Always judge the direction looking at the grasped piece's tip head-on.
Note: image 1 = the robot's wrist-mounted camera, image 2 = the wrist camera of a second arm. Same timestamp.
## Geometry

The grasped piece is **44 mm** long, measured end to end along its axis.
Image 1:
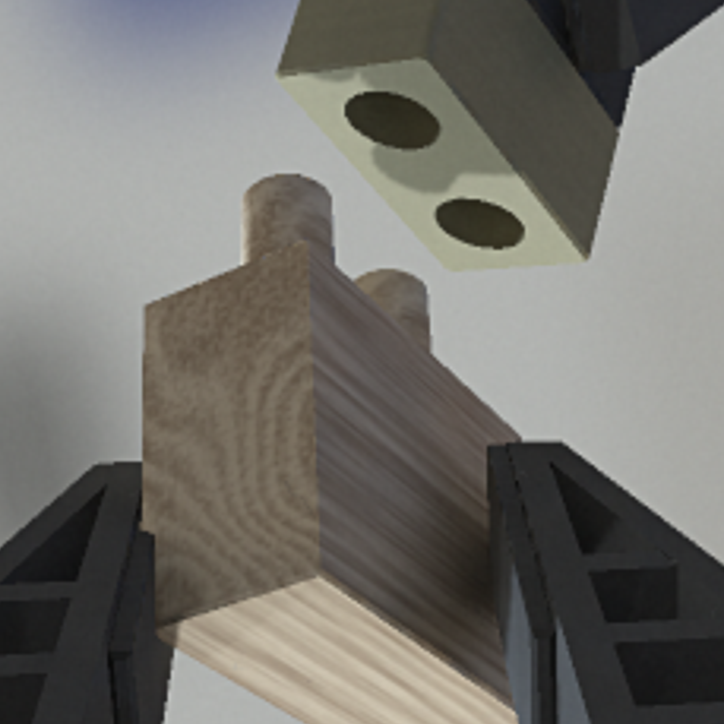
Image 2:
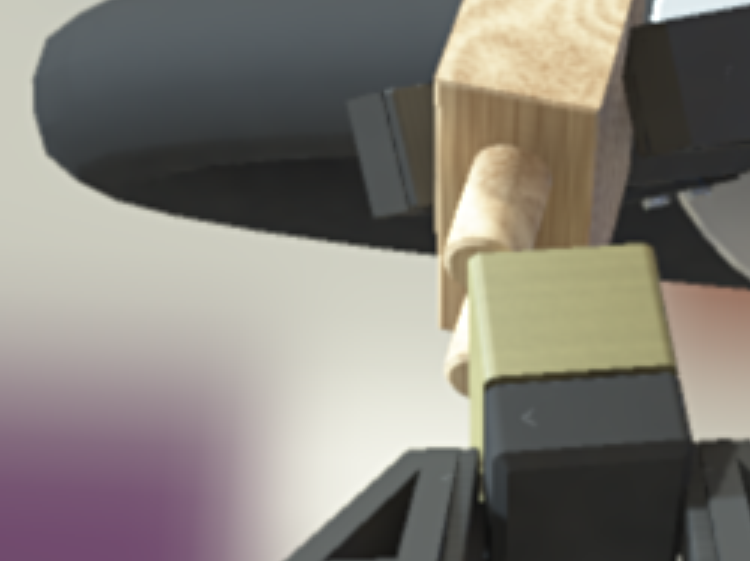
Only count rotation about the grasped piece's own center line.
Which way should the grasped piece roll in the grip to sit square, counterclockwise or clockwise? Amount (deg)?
30.0° counterclockwise
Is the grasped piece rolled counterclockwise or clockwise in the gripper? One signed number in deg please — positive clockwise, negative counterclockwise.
30.0
